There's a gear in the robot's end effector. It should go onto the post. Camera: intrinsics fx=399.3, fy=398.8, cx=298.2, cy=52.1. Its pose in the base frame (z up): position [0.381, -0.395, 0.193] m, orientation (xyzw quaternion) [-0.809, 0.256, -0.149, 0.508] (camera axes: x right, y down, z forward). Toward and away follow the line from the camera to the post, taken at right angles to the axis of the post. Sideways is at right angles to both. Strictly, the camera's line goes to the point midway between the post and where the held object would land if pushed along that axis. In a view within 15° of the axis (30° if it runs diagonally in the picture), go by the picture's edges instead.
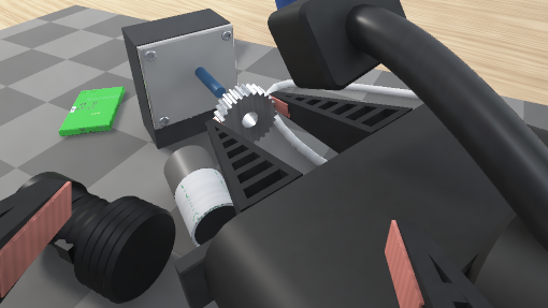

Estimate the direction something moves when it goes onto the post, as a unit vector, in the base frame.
[0.00, 1.00, 0.00]
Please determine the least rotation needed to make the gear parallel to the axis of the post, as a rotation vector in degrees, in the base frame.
[0, 0, 2]
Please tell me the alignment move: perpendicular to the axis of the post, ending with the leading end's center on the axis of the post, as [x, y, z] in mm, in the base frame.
[-1.4, 0.0, -0.7]
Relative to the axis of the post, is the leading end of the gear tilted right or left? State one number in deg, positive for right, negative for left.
2
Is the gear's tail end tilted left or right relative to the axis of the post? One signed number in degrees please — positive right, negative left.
-2
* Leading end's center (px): (241, 110)
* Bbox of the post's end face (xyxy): [214, 87, 225, 97]
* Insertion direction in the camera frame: [-0.57, -0.35, 0.74]
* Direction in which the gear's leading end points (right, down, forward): [-0.53, -0.36, 0.76]
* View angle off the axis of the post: 37°
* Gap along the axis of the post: 24.1 mm
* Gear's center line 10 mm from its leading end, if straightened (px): (250, 119)
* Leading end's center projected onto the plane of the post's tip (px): (222, 90)
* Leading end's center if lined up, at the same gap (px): (239, 112)
